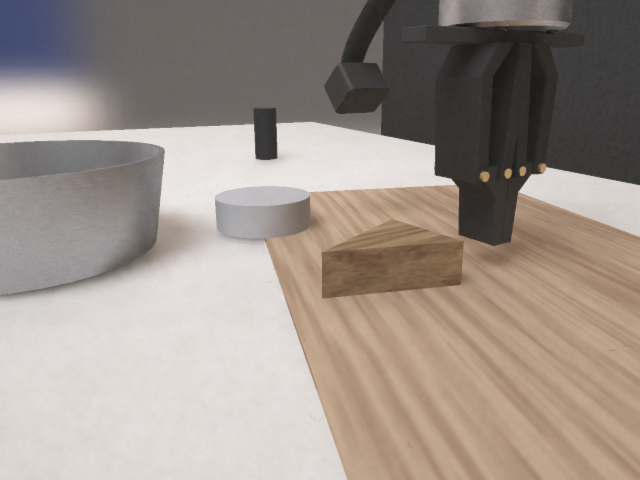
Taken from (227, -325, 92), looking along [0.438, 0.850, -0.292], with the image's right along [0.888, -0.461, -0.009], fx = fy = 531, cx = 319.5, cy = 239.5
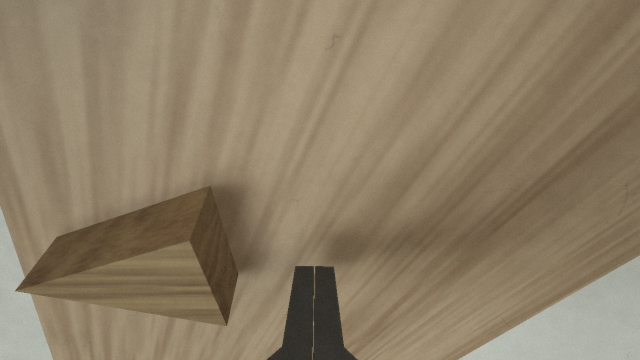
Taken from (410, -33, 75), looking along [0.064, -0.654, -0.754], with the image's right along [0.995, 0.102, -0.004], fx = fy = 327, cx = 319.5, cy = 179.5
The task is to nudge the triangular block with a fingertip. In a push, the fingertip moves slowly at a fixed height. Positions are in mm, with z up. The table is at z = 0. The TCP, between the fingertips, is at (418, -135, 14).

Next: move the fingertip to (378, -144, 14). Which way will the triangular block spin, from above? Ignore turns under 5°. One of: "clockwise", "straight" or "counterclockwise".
clockwise
